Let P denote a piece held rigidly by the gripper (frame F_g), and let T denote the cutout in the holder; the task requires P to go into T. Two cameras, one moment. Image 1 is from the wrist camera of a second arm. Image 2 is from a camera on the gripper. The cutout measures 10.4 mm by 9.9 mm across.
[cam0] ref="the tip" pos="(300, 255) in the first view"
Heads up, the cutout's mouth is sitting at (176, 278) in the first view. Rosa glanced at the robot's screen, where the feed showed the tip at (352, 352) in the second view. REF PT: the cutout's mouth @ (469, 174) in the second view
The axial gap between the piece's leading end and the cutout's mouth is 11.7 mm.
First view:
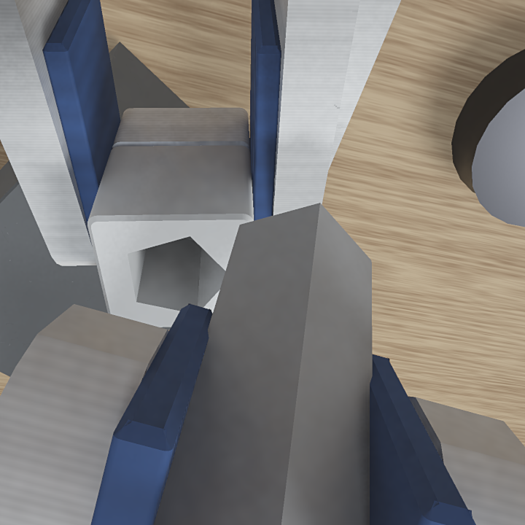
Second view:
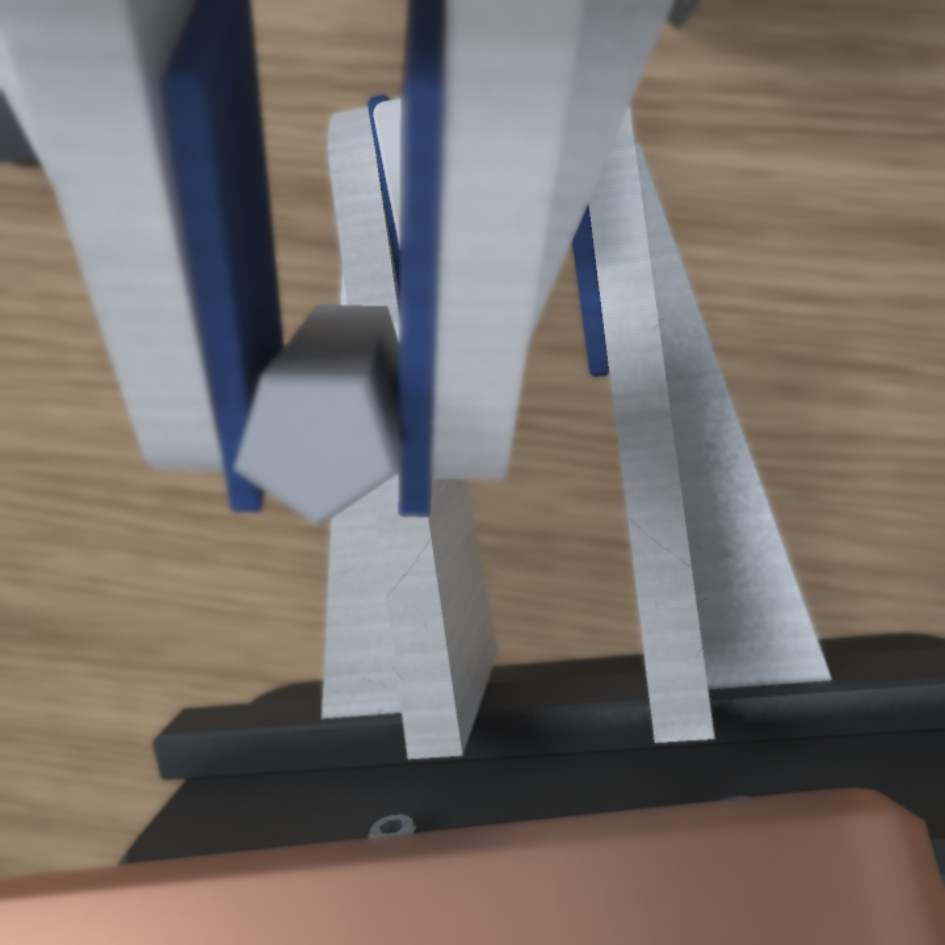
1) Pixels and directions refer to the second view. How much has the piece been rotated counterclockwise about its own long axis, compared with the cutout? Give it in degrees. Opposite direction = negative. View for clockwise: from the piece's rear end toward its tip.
6.0
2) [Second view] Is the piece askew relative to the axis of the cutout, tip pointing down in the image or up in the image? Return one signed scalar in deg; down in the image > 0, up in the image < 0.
1.4
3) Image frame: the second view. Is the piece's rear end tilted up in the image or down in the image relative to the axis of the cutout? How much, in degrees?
1.4° up
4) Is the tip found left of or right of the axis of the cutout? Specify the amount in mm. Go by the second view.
8.2 mm left
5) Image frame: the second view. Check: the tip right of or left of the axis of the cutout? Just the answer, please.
Left
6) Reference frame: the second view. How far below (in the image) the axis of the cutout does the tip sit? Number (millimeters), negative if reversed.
14.0
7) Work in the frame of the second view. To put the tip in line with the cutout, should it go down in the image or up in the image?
Up
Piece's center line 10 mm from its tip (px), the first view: (284, 363)
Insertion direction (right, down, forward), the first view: [-0.05, -0.65, 0.76]
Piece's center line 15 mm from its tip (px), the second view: (337, 391)
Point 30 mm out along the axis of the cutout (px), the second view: (399, 193)
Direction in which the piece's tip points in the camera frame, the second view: [-0.05, -0.30, 0.95]
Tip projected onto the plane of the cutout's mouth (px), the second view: (384, 327)
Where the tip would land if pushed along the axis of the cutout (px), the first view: (287, 170)
